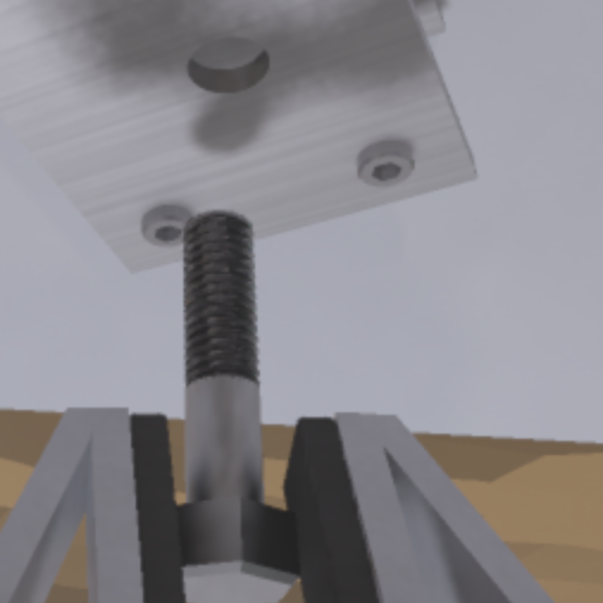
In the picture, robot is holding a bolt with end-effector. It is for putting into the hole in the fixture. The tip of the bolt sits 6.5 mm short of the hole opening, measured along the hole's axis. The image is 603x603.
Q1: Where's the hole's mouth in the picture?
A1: [228, 66]

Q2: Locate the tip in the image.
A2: [217, 227]

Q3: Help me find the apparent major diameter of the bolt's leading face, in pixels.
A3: 70 px

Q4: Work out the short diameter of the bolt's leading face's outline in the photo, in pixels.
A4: 37 px

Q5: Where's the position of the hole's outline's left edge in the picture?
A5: [187, 70]

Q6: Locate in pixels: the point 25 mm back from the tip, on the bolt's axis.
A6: [227, 583]

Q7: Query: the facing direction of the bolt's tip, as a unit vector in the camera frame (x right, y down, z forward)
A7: [0.04, -0.87, 0.48]

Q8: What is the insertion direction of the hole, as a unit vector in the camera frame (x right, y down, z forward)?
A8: [0.01, -0.84, 0.54]

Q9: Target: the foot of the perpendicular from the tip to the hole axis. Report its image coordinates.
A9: [235, 142]

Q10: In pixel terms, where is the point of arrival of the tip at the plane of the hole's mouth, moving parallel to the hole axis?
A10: [212, 153]

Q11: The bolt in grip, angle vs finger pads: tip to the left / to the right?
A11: Right

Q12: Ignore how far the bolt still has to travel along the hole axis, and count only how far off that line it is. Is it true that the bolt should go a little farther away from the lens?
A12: No

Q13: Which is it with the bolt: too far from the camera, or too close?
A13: Too far from the camera, 9.0 mm.

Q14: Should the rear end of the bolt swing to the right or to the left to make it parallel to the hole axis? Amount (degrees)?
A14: Right, 3 deg

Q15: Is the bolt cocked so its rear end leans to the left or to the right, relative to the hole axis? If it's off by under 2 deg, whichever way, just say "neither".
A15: Left

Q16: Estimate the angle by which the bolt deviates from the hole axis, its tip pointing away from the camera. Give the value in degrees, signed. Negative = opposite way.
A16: -4

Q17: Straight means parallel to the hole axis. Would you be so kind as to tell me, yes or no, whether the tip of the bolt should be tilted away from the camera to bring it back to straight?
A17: Yes
